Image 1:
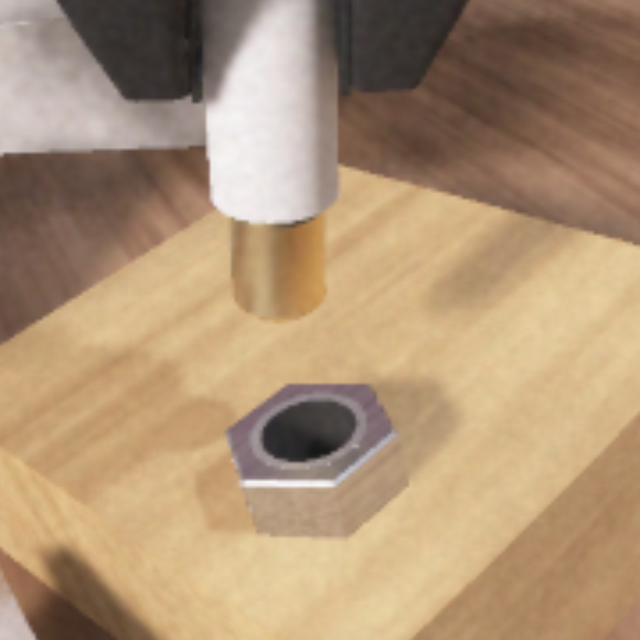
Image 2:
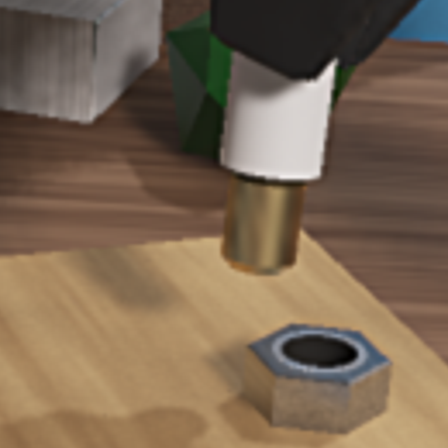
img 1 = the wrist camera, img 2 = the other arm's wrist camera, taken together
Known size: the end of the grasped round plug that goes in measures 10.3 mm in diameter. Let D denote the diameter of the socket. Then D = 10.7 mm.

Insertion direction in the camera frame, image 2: [-0.08, 0.89, 0.45]
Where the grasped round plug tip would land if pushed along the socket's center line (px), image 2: [251, 338]
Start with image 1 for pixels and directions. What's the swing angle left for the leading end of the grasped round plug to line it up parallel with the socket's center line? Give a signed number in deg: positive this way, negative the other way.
-10
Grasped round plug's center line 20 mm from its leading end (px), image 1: [273, 141]
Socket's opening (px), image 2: [319, 351]
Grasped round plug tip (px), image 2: [256, 268]
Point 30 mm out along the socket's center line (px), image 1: [246, 190]
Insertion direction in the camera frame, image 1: [0.19, 0.86, 0.47]
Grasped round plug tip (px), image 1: [280, 305]
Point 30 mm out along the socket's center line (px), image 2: [339, 143]
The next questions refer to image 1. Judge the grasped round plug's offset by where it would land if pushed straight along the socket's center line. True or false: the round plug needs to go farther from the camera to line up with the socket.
False
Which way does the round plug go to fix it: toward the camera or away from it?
Toward the camera, 9.7 mm.
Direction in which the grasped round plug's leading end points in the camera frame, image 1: [0.02, 0.88, 0.47]
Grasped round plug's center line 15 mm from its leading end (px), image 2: [270, 160]
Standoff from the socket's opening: 10.5 mm
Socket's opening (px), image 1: [308, 430]
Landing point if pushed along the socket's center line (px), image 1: [299, 379]
